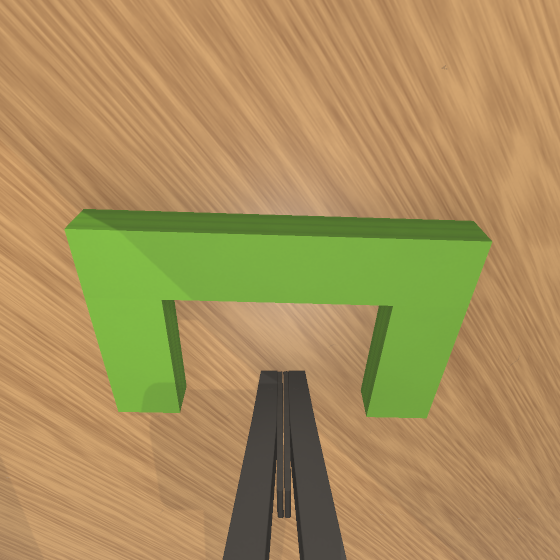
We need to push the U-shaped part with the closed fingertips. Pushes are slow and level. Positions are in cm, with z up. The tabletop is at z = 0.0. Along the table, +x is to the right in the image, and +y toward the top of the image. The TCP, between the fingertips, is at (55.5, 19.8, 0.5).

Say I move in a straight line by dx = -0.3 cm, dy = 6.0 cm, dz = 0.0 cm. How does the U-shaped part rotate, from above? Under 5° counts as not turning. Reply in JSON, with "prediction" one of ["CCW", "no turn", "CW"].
{"prediction": "no turn"}
